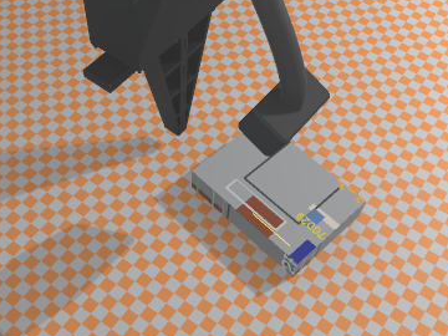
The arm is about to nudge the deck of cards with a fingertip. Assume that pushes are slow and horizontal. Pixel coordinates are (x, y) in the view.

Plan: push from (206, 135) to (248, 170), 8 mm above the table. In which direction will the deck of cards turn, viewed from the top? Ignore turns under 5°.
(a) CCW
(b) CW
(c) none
c
